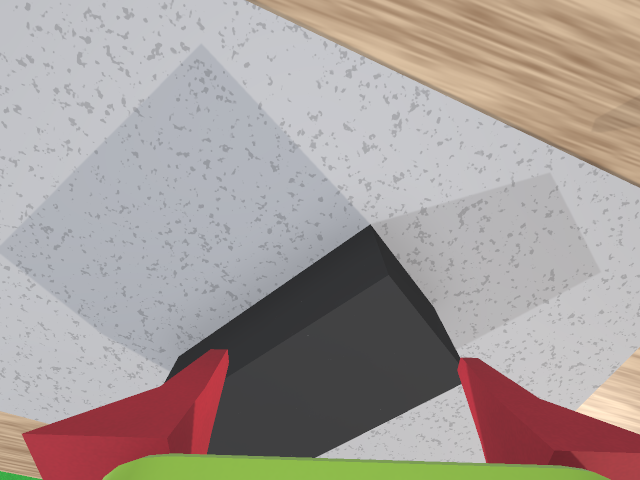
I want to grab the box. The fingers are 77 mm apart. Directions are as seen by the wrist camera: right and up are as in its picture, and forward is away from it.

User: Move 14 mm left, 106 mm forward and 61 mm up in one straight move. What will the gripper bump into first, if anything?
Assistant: The box
